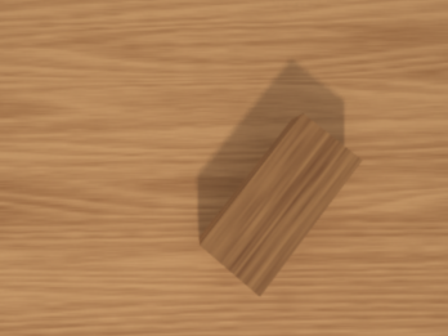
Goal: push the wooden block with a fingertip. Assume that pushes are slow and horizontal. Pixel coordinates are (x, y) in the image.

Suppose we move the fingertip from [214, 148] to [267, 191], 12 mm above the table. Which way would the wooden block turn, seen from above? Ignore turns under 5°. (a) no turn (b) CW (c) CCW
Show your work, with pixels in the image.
In the image, it goes mostly right.
The center of mass is at [277, 200].
The push's line passes through the center of mass.
Pushing right, through the center of mass, slides it with almost no turn.
Answer: a
